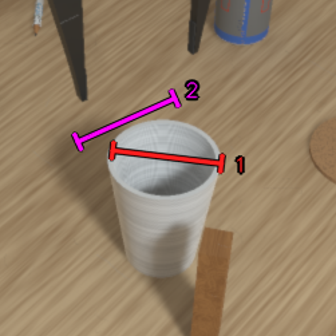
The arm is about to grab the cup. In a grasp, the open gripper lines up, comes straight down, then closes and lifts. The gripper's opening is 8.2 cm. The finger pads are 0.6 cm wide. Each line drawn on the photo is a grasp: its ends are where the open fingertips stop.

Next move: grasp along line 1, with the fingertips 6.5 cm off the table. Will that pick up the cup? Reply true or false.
false
